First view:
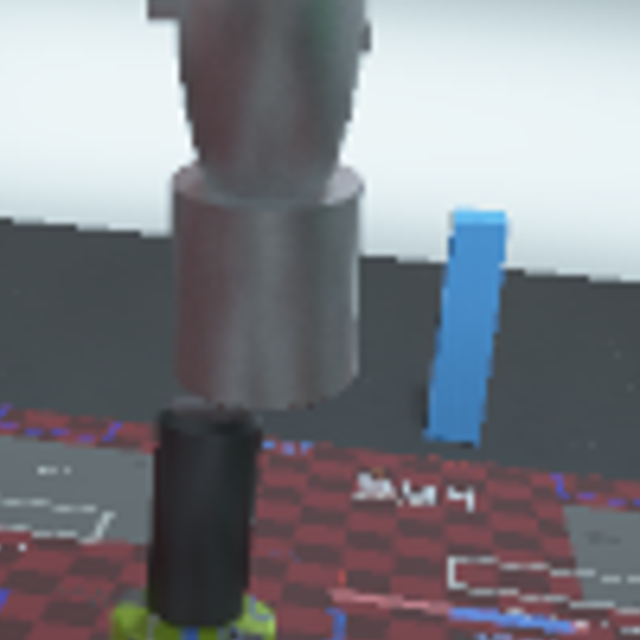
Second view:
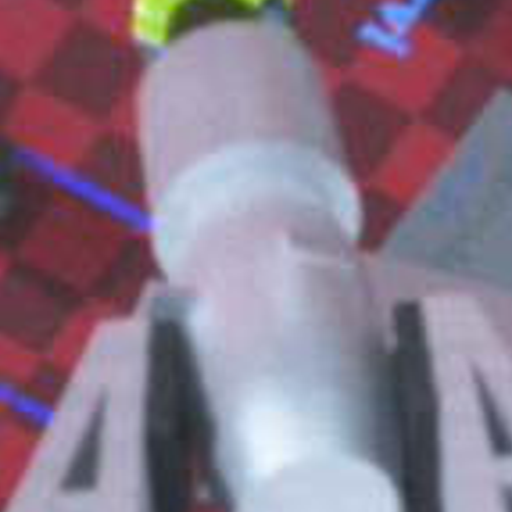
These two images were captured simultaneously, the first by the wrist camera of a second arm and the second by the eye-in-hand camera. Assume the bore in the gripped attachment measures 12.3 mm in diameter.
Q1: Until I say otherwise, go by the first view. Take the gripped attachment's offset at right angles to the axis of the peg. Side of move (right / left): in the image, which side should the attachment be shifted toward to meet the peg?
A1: Left
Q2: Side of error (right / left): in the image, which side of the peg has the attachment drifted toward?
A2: Right
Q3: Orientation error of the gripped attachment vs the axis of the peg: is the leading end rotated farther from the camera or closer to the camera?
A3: Farther
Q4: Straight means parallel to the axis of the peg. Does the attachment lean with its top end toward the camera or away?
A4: toward
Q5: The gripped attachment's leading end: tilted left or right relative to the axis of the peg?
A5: Right
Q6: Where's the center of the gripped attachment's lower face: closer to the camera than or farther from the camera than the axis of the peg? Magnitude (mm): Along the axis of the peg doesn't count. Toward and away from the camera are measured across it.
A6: 1 mm farther
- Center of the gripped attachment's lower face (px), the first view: (262, 371)
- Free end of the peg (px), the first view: (211, 407)
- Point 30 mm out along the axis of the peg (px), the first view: (233, 131)
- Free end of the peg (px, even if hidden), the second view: (213, 124)
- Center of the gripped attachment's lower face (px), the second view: (231, 100)
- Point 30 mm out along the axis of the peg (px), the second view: (213, 272)
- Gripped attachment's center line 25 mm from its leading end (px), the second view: (261, 249)
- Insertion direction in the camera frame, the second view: [-0.07, -0.32, 0.95]
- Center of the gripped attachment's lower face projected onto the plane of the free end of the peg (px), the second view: (231, 82)
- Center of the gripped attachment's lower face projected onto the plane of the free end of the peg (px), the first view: (259, 410)
